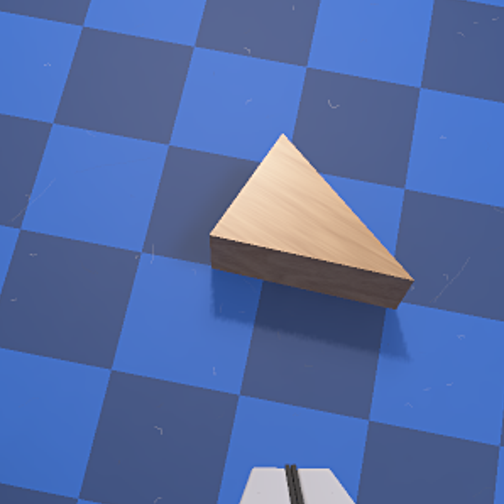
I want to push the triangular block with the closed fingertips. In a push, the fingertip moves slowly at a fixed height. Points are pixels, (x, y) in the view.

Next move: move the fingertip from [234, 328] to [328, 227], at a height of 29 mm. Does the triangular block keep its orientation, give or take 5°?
No
